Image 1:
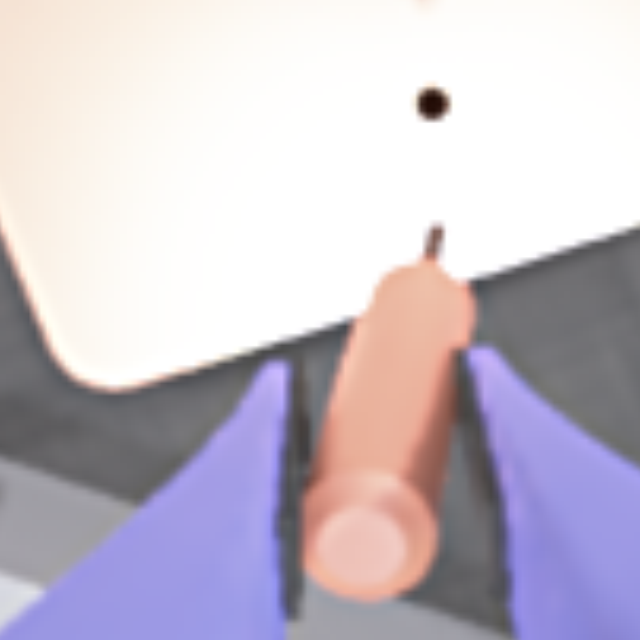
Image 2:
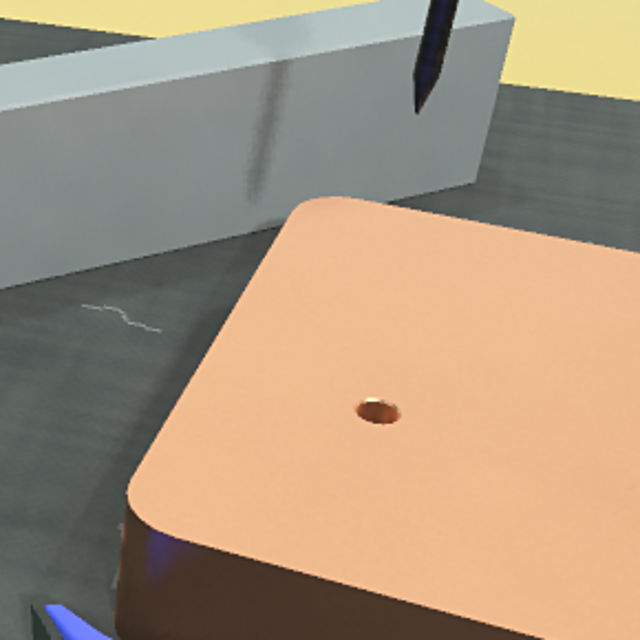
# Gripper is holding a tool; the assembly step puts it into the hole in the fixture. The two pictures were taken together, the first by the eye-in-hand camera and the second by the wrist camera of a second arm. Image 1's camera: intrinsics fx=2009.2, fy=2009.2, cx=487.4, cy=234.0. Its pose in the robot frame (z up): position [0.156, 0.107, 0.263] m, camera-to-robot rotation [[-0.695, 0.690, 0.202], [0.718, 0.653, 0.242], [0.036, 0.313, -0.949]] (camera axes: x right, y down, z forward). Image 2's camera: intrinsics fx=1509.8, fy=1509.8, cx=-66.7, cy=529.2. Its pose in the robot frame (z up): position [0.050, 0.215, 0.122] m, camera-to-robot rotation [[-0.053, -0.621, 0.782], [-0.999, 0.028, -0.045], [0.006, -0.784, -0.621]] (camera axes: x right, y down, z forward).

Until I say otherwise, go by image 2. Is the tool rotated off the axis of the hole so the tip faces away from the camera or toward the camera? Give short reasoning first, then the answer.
If it were straight, the tool would be seen about 68° from end-on
It's seen about 73° from end-on
Its rear end leans 73 - 68 = 5° away from the camera, so its tip points toward the camera
So: Toward

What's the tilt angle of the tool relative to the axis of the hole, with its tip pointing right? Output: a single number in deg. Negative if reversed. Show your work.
Tip at (416,113)
10 mm back along its center line: (440,19)
If it were straight, that would be at (436,21)
The difference has a component of 3.1 px right
At about 9.99 px/mm, that's 3.1 / 9.99 = 0.3 mm
Its rear end leans asin(0.3 / 10) = 2° that way, so its tip points left
So: -2
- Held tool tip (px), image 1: (439,218)
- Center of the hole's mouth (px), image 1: (433,104)
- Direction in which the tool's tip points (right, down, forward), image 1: [0.05, -0.32, 0.95]
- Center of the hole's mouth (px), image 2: (377,411)
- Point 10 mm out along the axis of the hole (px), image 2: (393,340)
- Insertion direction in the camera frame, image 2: [-0.01, 0.78, 0.62]
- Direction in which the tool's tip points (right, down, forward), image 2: [-0.06, 0.82, 0.57]
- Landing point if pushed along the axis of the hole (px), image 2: (354,402)
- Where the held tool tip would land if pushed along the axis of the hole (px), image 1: (436,127)
